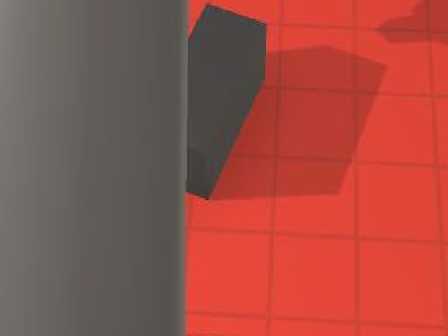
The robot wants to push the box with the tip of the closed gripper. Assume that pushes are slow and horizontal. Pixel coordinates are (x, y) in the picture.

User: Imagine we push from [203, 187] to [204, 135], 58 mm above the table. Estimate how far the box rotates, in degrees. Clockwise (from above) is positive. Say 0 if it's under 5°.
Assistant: 0
